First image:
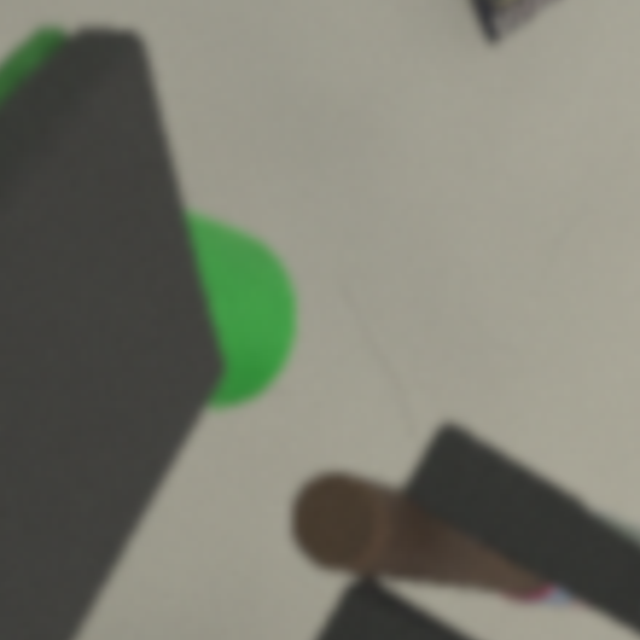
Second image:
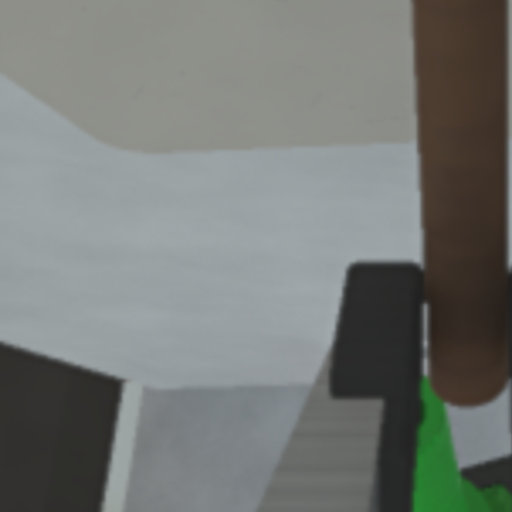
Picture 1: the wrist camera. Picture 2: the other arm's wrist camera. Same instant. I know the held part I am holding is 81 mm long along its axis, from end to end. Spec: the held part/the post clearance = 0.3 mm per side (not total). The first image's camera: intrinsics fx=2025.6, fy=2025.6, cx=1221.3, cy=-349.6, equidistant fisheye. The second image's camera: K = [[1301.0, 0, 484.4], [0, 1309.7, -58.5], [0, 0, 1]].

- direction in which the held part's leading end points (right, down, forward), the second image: [-0.11, -0.83, -0.55]
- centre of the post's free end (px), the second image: (468, 380)

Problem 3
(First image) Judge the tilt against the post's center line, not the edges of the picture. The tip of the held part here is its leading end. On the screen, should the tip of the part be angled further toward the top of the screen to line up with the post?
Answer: No

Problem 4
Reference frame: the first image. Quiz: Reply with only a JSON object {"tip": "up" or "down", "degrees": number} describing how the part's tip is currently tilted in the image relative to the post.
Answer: {"tip": "up", "degrees": 4}
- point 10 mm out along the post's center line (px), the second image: (470, 449)

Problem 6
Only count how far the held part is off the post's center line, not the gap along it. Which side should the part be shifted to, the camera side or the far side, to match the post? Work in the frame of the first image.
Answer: The camera side, 7.2 mm.

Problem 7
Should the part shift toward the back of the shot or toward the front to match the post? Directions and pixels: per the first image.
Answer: Toward the front
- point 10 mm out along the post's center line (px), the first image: (291, 511)
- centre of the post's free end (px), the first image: (334, 521)
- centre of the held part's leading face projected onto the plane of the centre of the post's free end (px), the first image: (293, 352)

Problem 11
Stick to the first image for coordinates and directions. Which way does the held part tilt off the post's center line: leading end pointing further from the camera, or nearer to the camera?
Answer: nearer

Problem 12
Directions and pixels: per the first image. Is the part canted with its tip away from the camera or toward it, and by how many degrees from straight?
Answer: Tip toward the camera, 6°
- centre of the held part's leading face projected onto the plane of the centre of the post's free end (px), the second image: (380, 308)
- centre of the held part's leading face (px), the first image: (218, 317)
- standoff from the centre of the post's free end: 16.2 mm
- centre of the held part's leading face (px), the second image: (387, 414)

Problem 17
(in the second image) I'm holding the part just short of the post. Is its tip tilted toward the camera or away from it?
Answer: Toward the camera.

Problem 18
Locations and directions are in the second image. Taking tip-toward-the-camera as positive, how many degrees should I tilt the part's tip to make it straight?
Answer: -5 degrees
